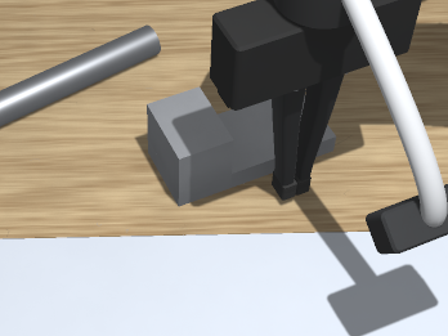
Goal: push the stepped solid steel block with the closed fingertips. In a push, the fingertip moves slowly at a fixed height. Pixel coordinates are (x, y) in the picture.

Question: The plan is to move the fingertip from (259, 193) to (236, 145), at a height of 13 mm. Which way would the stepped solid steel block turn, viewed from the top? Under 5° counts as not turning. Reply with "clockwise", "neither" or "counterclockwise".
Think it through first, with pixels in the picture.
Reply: In the picture, it goes mostly up.
The center of mass is at (219, 142). Projected to the push's height, it's at (219, 148).
The push's line passes right of the center of mass.
Pushing up, right of the center of mass, turns it counterclockwise.
Answer: counterclockwise
